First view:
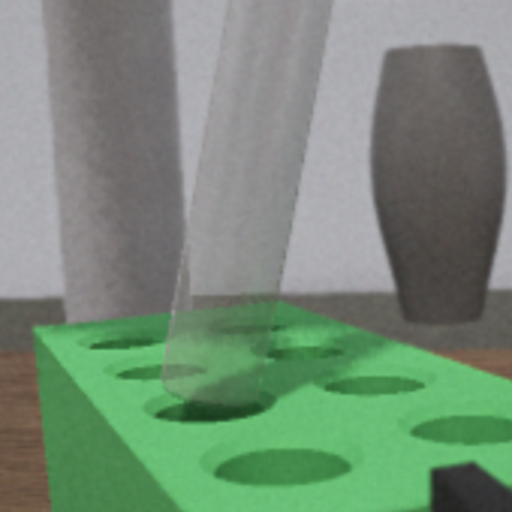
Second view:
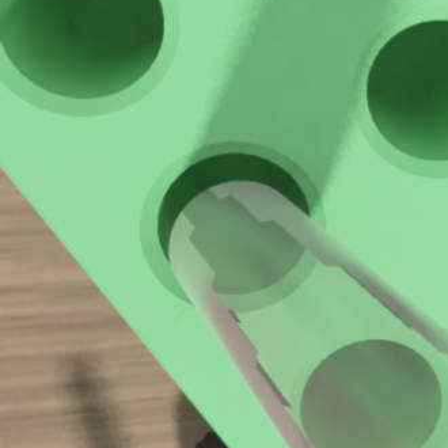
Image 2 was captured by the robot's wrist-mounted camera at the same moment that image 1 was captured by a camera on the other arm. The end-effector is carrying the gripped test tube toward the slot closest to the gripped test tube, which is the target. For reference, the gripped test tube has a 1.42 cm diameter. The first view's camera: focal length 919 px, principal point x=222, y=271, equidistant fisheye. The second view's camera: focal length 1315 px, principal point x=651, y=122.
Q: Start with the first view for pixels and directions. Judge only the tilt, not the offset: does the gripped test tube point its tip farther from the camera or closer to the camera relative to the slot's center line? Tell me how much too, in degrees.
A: farther, 1°
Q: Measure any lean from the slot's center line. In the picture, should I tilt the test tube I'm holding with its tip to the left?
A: No
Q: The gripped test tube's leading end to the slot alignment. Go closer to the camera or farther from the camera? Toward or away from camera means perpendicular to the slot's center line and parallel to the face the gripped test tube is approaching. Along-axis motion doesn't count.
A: farther
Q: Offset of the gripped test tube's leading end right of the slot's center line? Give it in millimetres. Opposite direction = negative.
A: -0.2
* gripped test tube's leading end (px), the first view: x=208, y=395
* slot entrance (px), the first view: x=209, y=403
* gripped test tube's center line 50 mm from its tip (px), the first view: x=272, y=45
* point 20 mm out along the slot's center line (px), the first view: x=202, y=266
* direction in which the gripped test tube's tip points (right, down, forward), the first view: [-0.18, 0.97, 0.14]
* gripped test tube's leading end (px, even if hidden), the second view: x=236, y=243
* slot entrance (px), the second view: x=234, y=228
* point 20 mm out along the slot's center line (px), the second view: x=227, y=284
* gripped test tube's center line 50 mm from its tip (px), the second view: x=370, y=390
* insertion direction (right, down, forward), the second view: [-0.26, -0.19, 0.95]
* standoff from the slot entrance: 1.6 mm
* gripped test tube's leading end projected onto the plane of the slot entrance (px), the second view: x=236, y=239
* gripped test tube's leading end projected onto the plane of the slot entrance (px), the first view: x=208, y=405
